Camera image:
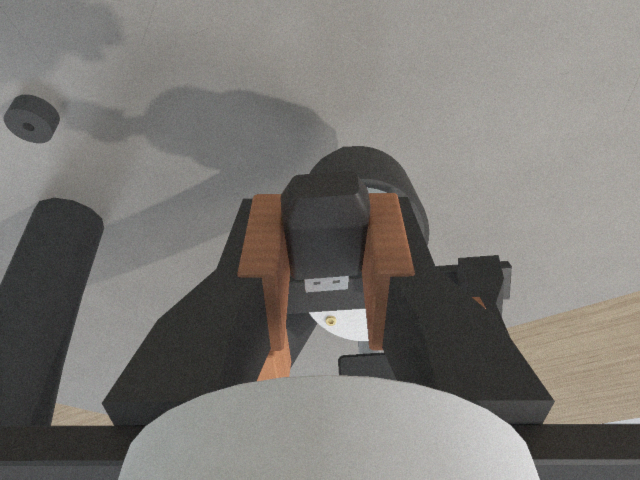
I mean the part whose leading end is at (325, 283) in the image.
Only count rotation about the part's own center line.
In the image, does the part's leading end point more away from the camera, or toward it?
away
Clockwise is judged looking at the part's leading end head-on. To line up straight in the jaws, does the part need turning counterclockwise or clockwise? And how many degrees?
counterclockwise, 5 deg
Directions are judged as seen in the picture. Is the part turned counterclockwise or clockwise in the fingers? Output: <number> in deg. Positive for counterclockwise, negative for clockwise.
5
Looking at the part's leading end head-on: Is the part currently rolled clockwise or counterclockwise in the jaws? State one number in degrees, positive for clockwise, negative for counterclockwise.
5
